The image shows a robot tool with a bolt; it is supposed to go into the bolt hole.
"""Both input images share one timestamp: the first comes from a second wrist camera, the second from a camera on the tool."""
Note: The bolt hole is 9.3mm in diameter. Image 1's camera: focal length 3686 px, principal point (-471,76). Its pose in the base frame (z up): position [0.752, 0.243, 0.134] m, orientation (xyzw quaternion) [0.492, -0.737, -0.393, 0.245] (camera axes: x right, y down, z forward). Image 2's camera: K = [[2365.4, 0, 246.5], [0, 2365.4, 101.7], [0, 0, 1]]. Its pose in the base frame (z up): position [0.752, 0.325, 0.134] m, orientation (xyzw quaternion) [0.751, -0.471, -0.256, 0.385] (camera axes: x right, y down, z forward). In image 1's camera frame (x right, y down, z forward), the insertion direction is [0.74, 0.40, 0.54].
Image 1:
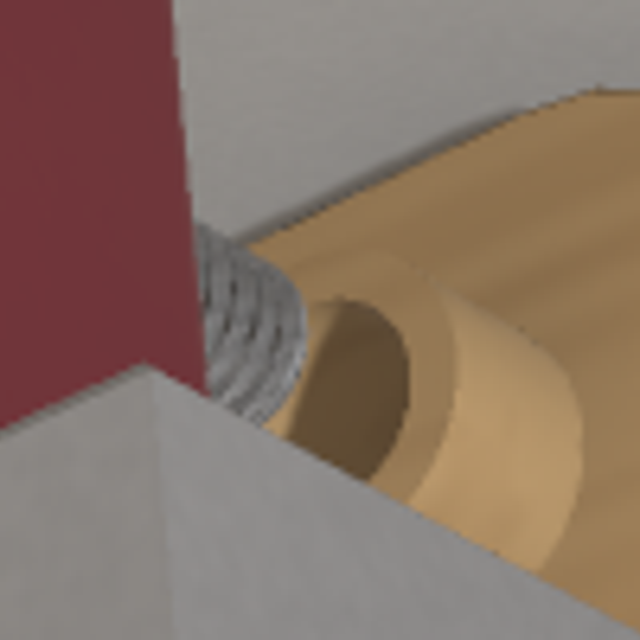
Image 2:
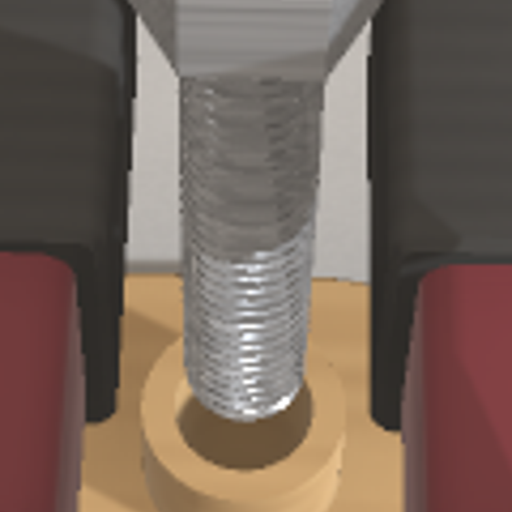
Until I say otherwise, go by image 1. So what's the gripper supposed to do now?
It's lined up and straight, so slide it straight in.
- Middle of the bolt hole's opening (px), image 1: (314,408)
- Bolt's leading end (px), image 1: (232,358)
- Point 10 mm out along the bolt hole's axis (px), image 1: (149,316)
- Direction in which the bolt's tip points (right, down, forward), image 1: [0.74, 0.40, 0.54]
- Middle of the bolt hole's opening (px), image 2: (243,407)
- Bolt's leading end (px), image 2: (244,368)
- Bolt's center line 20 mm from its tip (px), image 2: (248,203)
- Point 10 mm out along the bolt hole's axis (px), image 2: (245,333)
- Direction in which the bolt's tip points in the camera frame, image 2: [-0.01, 0.57, 0.82]
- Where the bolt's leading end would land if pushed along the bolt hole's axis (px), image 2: (243,404)
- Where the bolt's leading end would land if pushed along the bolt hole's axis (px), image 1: (313,403)
